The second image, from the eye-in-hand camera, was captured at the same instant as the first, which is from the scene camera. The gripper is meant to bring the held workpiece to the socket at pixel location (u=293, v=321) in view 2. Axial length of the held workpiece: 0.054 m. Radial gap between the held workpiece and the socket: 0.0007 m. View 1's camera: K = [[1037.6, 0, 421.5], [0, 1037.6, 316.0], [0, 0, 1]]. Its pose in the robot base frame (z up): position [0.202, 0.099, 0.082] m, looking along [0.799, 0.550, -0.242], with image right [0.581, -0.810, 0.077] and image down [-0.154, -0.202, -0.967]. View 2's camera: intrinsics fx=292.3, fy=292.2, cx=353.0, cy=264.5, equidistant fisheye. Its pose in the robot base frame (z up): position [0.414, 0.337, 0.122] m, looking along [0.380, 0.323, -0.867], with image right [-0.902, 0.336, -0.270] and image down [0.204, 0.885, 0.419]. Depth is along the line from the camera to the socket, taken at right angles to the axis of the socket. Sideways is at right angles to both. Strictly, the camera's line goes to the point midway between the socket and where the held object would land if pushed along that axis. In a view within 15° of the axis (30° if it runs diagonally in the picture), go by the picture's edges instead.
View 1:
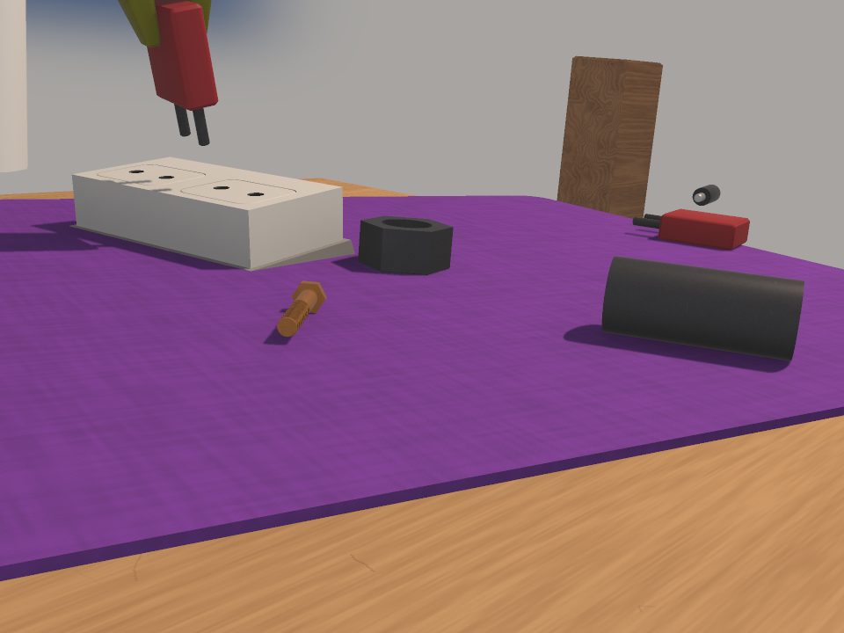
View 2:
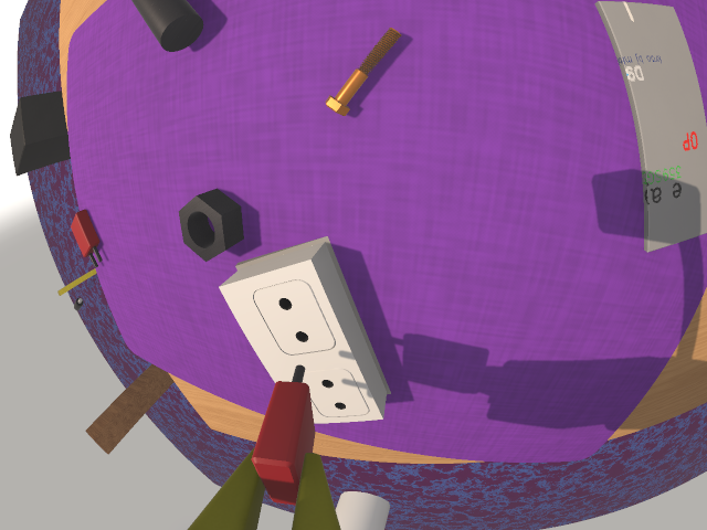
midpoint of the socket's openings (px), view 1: (238, 191)
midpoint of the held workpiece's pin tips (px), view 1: (194, 139)
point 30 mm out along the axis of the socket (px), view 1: (234, 114)
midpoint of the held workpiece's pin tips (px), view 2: (302, 383)
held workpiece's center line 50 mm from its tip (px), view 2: (282, 477)
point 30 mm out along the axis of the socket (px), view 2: (268, 362)
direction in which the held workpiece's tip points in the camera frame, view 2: [0.01, -0.35, 0.94]
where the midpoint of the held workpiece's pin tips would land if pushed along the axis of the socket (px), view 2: (313, 358)
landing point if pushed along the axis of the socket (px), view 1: (197, 183)
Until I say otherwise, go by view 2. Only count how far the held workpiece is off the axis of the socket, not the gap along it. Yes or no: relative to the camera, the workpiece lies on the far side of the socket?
Yes
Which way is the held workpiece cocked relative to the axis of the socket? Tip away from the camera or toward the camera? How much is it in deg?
away, 6.9°
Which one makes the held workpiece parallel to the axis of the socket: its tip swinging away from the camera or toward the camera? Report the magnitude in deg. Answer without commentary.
toward, 6.9°
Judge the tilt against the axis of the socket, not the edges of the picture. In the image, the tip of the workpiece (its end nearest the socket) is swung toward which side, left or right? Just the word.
left
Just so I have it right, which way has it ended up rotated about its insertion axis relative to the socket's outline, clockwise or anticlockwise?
Clockwise
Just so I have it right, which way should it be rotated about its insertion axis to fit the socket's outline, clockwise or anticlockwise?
Anticlockwise
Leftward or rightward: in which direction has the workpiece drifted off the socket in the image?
Rightward
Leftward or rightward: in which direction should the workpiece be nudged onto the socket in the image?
Leftward
